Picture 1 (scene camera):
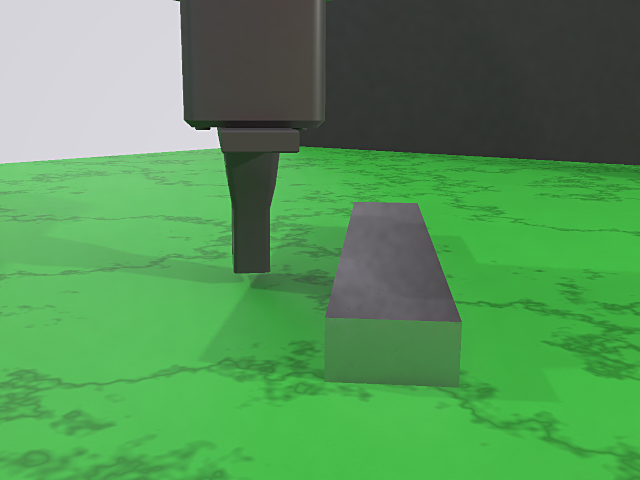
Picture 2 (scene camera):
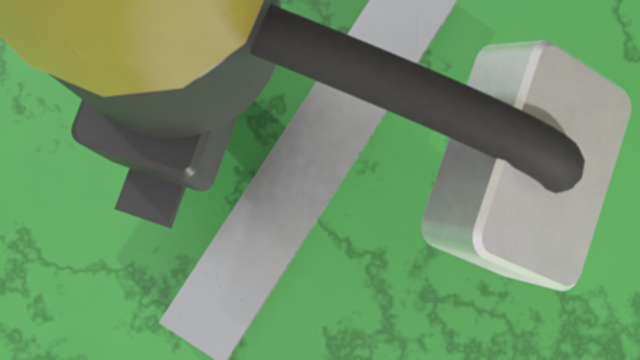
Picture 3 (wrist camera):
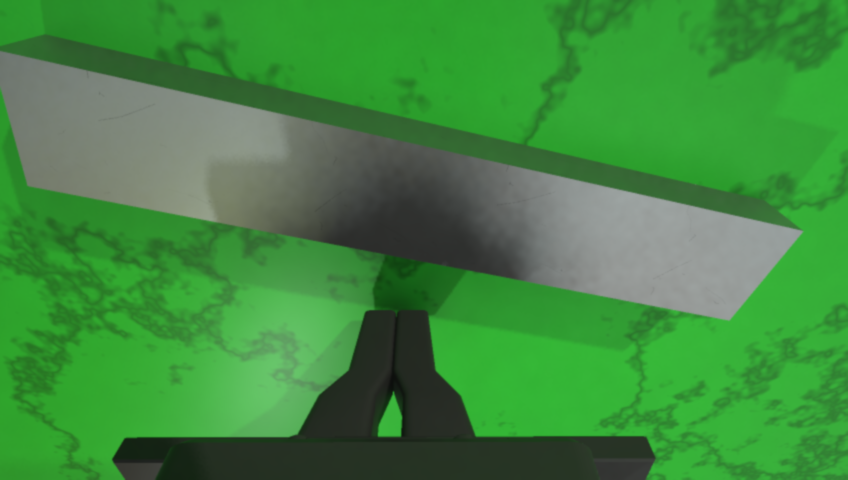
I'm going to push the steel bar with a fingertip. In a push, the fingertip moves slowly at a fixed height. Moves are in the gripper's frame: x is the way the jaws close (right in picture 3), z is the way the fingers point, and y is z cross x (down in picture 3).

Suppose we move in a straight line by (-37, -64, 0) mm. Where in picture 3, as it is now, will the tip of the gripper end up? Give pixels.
(229, 129)

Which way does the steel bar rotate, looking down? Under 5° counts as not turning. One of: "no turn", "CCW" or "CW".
CW
